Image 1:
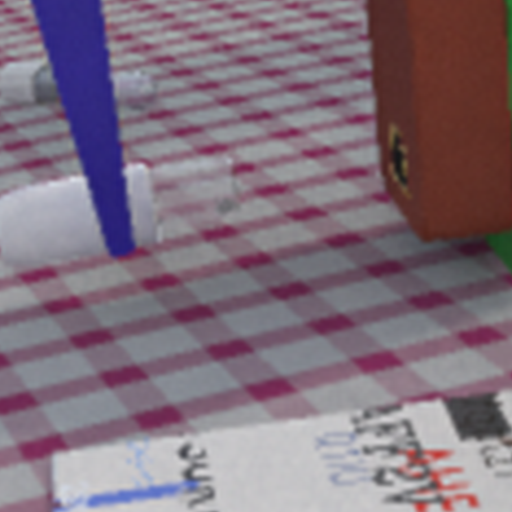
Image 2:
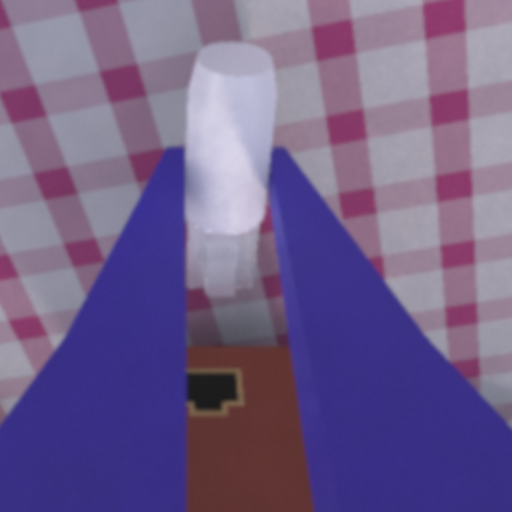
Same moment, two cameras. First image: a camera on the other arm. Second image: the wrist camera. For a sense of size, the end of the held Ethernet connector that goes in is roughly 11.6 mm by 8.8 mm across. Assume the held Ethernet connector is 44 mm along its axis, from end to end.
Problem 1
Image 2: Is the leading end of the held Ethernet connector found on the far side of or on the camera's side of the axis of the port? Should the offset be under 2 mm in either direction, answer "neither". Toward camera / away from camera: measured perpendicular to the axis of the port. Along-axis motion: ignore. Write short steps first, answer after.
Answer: Image 2: leading end at [219, 275], port at [207, 387]
Image 1: leading end at [235, 187], port at [398, 162]
Let g be the gap along the axis, d the offset away from image 2's camera, and s the offset to the right in image 2
s ≈ 1.3 mm
In image 2 it looks 19.1 mm out along the axis: 0.61 g + 0.79 d = 19.1
In image 1 it looks 29.8 mm out along the axis: 0.98 g + 0.07 d + 0.16 s = 29.8
Solving: g = 30.1 mm, d = 0.9 mm
=> neither
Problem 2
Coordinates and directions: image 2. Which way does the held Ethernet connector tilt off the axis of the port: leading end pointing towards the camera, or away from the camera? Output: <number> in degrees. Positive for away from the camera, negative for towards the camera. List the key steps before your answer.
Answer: Leading end at [219, 275]
30 mm back along its center line: [229, 135]
If it were straight, that would be at [225, 140]
The difference has a component of 6.2 px away from the camera
At about 3.57 px/mm, that's 6.2 / 3.57 = 1.7 mm
Its rear end leans asin(1.7 / 30) = 3° that way, so its leading end points towards the camera
=> -3
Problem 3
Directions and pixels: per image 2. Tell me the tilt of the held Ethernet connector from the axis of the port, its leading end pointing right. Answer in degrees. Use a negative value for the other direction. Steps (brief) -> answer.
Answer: Leading end at [219, 275]
30 mm back along its center line: [229, 135]
If it were straight, that would be at [225, 140]
The difference has a component of 3.7 px right
At about 6.24 px/mm, that's 3.7 / 6.24 = 0.6 mm
Its rear end leans asin(0.6 / 30) = 1° that way, so its leading end points left
=> -1
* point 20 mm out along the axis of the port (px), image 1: [290, 176]
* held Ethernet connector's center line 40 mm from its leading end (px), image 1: [19, 229]
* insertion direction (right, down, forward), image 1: [0.99, -0.15, 0.04]
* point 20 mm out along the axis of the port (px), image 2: [210, 318]
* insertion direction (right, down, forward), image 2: [-0.01, 0.83, 0.55]
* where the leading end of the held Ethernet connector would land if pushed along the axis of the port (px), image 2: [214, 383]
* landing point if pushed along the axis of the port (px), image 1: [397, 165]
